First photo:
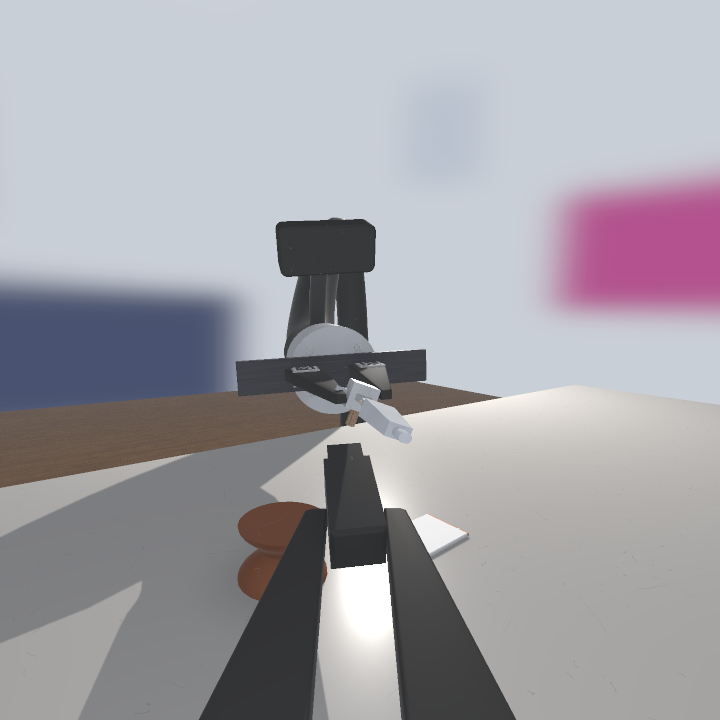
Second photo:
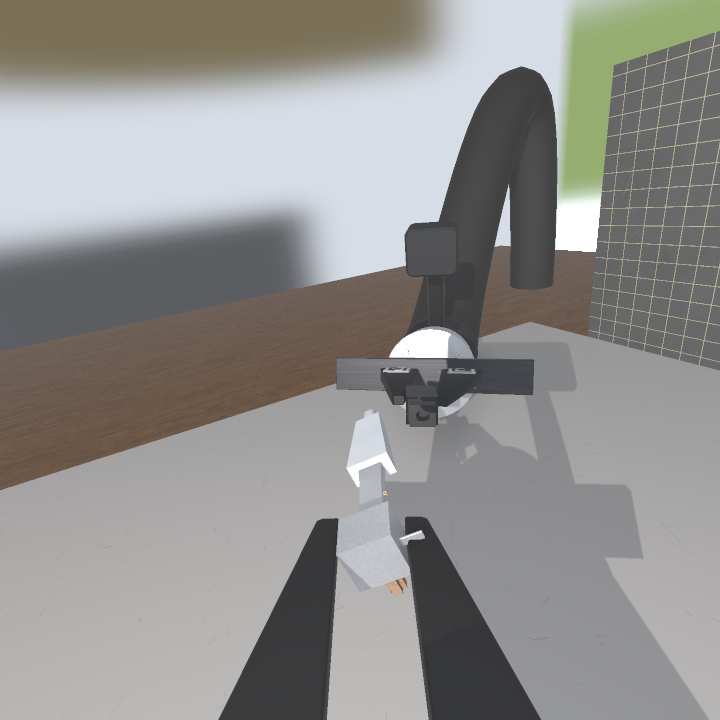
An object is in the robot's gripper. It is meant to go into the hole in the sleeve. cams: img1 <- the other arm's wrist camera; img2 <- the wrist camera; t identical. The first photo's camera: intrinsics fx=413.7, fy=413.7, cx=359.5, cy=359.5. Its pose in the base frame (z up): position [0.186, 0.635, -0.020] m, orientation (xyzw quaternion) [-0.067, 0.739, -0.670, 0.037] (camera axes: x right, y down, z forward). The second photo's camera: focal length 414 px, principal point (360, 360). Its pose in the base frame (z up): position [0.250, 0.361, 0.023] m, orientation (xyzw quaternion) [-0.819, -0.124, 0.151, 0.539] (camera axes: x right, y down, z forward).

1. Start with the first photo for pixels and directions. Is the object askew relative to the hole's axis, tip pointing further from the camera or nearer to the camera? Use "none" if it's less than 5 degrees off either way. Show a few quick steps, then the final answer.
Tip at (405, 438)
50 mm back along its center line: (369, 405)
If it were straight, that would be at (379, 377)
The difference has a component of 21.6 px further from the camera
At about 1.94 px/mm, that's 21.6 / 1.94 = 11.1 mm
Its rear end leans asin(11.1 / 50) = 13° that way, so its tip points nearer to the camera
So: nearer
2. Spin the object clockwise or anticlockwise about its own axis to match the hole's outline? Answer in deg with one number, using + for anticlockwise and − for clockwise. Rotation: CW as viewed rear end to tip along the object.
-24
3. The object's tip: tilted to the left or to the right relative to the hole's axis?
right
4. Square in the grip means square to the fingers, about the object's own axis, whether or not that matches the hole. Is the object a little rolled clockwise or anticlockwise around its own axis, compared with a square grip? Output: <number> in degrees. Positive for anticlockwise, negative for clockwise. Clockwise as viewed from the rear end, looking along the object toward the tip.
24
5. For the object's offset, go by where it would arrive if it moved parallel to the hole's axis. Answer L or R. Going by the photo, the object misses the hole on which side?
R
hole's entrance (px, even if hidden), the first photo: (344, 455)
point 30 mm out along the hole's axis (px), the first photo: (336, 411)
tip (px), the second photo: (369, 413)
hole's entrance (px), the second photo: (422, 416)
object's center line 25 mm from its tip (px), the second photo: (371, 447)
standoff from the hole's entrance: 4.7 mm
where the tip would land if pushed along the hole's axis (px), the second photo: (370, 410)
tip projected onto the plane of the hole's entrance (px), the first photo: (408, 446)
